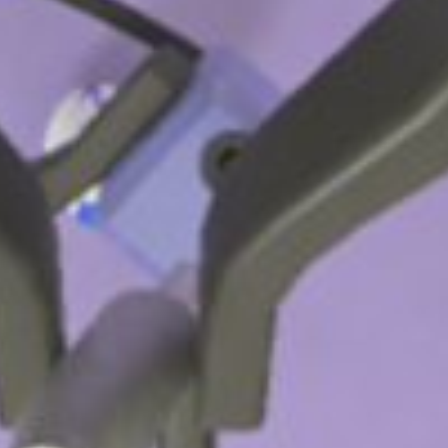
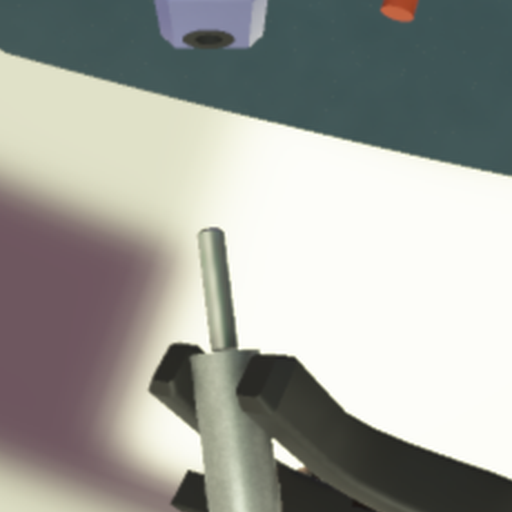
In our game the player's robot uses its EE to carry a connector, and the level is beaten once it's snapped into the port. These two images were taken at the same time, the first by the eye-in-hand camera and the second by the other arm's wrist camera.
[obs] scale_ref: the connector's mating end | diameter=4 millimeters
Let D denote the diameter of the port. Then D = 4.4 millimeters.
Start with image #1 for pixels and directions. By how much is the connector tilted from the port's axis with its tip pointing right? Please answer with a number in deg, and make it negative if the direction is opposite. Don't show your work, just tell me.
9
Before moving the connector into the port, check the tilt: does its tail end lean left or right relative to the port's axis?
left
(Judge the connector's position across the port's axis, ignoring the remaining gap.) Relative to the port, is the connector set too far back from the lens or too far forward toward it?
Too far back from the lens, 4 mm.
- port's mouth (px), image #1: (236,165)
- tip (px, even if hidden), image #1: (191,277)
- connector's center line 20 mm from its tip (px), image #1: (142,350)
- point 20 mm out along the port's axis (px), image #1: (230,214)
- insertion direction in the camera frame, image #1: [0.08, -0.42, 0.91]
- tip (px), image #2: (210,229)
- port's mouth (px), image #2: (208,39)
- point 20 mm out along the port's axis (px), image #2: (207,161)
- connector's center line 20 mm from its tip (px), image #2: (227,366)
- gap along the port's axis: 31 mm
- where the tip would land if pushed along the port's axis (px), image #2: (211,28)
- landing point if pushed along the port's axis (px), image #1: (206,191)
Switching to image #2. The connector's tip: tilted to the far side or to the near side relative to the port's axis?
far side
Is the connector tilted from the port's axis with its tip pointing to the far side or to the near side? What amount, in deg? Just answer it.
5° to the far side
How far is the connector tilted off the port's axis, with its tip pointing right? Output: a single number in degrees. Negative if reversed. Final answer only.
-7
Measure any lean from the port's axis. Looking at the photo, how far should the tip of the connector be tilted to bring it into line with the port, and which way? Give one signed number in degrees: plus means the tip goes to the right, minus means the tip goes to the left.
7°
